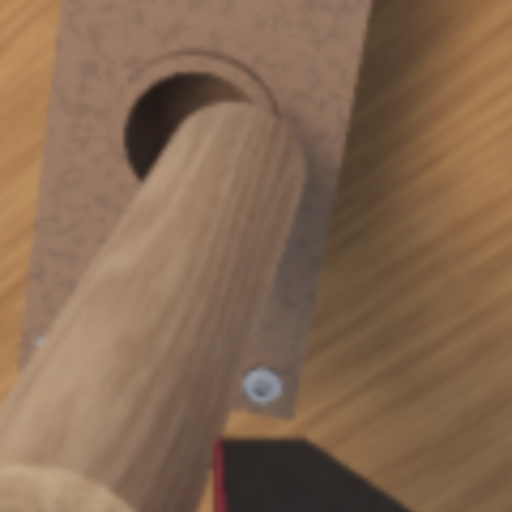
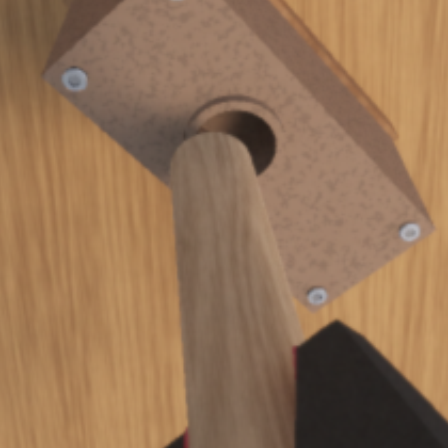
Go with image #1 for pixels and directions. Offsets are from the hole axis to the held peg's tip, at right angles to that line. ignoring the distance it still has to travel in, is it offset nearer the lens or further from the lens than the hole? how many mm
further from the lens, 1.3 mm

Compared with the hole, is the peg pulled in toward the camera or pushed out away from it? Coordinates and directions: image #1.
Pushed out

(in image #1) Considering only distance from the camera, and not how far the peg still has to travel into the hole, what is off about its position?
It is too far from the camera

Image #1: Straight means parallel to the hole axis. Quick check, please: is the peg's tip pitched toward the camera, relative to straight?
Yes

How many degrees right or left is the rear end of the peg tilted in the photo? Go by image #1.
5° left.

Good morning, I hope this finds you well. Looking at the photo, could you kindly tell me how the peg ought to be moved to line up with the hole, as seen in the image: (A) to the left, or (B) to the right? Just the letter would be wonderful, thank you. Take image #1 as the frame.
A
